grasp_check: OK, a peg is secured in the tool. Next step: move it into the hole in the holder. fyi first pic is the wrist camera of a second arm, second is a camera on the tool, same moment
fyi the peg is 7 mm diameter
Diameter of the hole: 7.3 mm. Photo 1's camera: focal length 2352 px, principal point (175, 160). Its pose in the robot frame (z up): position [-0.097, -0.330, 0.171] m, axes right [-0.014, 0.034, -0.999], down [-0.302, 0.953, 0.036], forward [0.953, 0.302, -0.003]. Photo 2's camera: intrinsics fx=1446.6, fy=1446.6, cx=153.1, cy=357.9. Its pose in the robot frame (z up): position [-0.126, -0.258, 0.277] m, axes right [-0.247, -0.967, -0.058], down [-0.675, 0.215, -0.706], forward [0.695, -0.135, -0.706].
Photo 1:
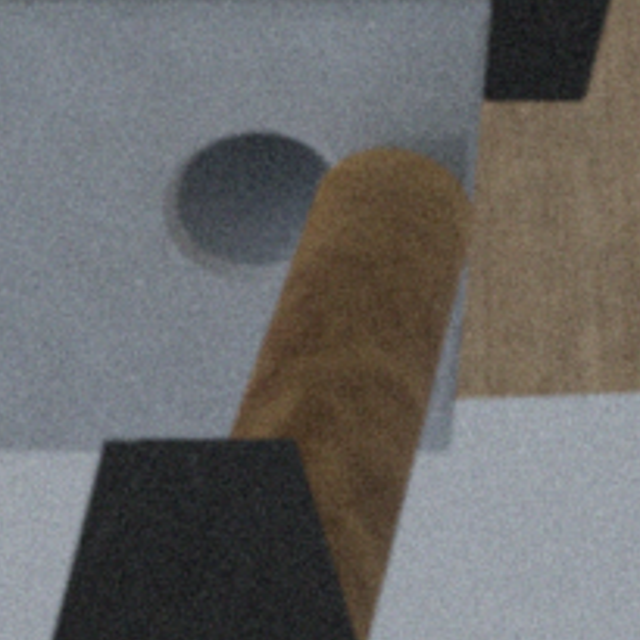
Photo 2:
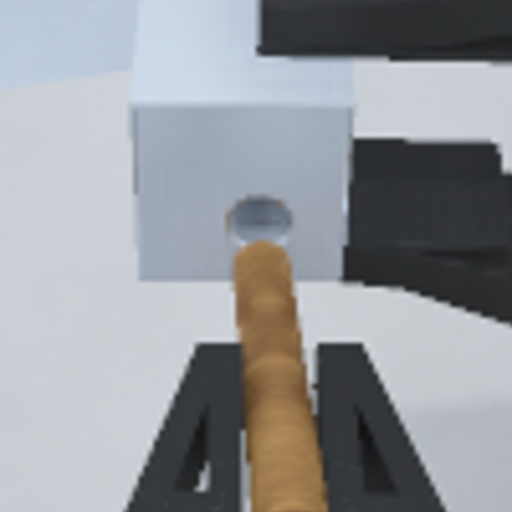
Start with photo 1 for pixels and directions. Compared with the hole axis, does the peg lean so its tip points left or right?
right
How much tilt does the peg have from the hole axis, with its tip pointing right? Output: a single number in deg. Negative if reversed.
14
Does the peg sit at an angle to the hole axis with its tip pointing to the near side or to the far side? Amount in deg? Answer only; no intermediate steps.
far side, 4°
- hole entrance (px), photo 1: (258, 207)
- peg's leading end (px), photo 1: (393, 215)
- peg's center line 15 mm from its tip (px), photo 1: (329, 425)
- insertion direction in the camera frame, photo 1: [0.00, -0.57, 0.82]
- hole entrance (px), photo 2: (260, 224)
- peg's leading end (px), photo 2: (261, 267)
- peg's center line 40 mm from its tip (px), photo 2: (282, 450)
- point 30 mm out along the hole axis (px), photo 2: (262, 405)
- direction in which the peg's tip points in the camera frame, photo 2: [0.01, -0.50, 0.87]
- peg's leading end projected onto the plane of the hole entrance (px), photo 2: (261, 262)
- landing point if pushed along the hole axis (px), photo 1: (391, 202)
